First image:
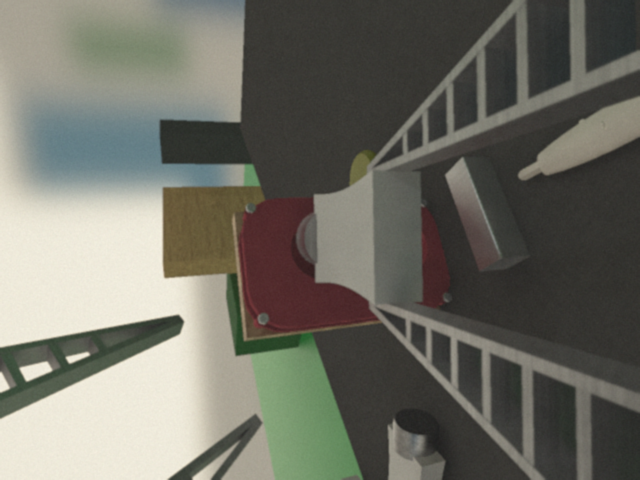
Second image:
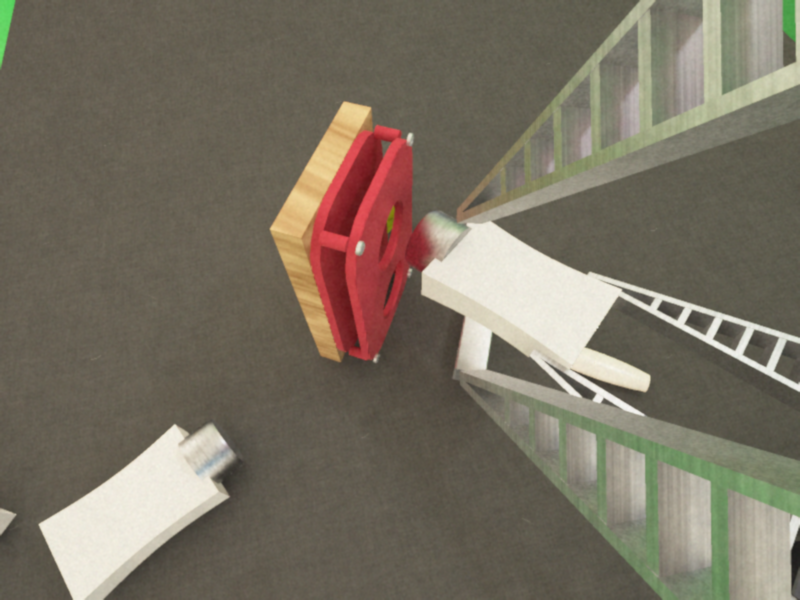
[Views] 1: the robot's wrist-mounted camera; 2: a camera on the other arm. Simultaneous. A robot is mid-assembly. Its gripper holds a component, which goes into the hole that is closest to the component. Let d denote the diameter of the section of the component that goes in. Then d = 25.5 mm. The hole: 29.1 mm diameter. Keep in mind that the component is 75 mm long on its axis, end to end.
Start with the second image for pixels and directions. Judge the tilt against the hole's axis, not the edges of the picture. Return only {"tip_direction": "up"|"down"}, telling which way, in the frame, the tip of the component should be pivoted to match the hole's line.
{"tip_direction": "down"}
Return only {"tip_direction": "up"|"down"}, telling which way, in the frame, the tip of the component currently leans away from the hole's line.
{"tip_direction": "up"}
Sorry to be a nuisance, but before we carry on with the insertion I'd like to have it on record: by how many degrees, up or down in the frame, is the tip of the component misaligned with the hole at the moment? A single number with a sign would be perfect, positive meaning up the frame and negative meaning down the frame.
+14°
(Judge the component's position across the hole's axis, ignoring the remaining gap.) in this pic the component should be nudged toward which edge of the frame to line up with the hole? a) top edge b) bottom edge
b
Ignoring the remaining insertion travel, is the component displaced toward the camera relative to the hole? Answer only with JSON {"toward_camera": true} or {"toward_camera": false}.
{"toward_camera": true}
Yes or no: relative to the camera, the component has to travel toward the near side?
No
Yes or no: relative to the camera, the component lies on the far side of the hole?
No
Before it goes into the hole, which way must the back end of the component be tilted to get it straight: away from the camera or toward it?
The back end must be tilted 13° away from the camera.
